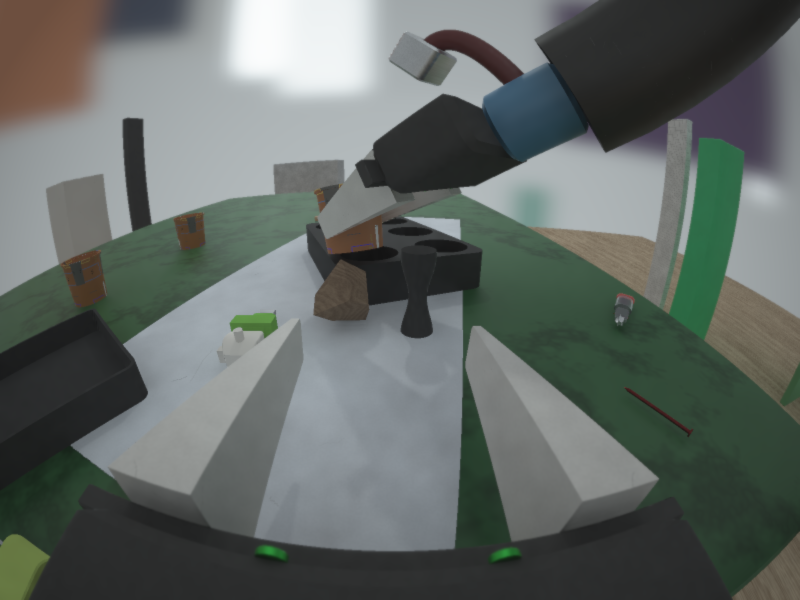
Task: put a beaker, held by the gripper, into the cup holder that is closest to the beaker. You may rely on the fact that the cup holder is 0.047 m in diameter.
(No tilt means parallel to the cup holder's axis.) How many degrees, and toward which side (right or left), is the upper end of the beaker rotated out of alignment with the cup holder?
5.5° to the left
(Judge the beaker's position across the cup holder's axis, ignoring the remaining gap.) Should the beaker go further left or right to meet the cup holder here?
right
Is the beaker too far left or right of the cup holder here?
left
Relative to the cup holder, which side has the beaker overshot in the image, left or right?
Left
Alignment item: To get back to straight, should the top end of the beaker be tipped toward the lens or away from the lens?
The top end should be tipped 9.9° toward the lens.
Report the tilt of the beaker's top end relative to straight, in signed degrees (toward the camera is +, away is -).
-9.9°
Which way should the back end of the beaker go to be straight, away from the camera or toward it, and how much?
Toward the camera, 9.9 degrees.
